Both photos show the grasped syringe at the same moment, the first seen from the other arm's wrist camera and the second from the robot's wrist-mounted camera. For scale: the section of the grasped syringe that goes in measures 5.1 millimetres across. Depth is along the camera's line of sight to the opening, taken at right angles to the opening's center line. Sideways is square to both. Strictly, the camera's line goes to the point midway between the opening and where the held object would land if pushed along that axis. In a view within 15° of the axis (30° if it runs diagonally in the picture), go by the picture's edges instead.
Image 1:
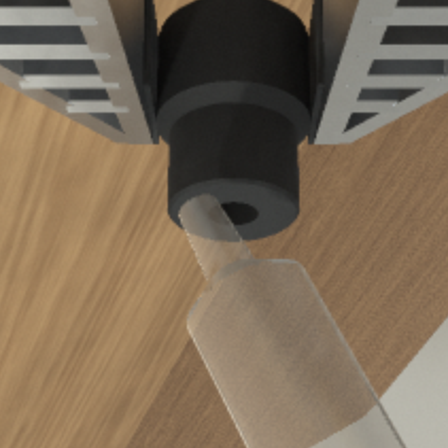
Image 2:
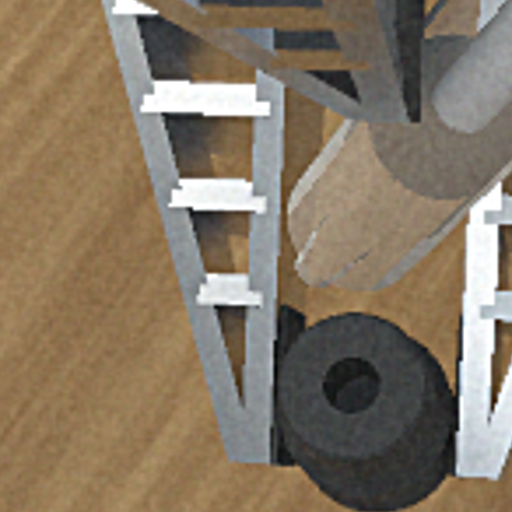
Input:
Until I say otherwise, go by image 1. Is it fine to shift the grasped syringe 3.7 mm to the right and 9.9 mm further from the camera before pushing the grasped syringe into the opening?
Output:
No. Swing the grasped syringe's tail end 25° to the left and 7° further from the camera, pivoting on its tip. Then make that move, and guide it straight in.
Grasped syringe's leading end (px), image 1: (197, 208)
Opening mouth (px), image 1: (233, 214)
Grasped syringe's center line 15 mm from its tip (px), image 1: (262, 330)
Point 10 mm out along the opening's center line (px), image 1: (233, 298)
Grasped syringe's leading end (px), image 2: (317, 267)
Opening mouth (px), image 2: (351, 385)
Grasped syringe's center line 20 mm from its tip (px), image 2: (386, 189)
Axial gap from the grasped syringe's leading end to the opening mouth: 4.6 mm
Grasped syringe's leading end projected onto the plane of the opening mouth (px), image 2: (324, 280)
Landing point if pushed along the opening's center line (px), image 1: (198, 167)

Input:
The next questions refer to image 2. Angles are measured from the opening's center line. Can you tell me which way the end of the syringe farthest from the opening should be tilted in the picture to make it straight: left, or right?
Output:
Left

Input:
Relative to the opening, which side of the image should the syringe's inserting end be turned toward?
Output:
Right
